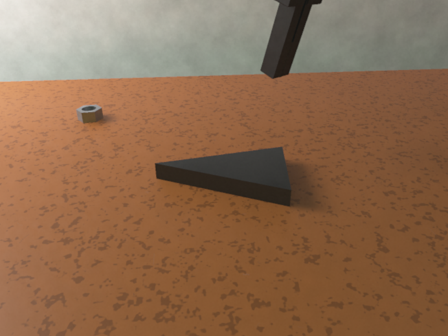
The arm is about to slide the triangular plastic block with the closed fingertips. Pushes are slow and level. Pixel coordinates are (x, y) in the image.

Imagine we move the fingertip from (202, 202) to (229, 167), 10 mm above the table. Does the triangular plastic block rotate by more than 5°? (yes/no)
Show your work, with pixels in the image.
In the image, it goes mostly up.
The center of mass is at (242, 172).
The push's line passes left of the center of mass.
Pushing up, left of the center of mass, turns it clockwise.
Answer: yes
